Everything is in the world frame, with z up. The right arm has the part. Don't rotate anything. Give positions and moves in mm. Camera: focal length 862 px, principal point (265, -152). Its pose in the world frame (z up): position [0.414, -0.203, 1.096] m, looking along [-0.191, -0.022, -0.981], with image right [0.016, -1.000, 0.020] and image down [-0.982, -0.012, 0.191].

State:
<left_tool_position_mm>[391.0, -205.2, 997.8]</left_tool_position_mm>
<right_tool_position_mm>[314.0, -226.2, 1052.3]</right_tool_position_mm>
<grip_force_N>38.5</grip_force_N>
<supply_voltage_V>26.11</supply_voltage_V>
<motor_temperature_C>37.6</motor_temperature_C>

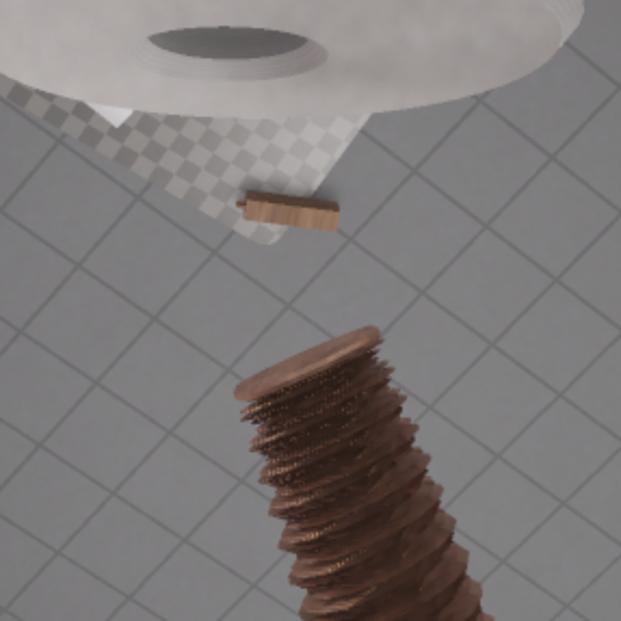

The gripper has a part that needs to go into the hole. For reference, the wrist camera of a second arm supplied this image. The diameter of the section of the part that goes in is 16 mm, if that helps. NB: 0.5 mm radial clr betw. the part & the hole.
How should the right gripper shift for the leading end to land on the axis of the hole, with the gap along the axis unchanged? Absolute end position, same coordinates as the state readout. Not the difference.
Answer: [319.2, -218.1, 1058.5]
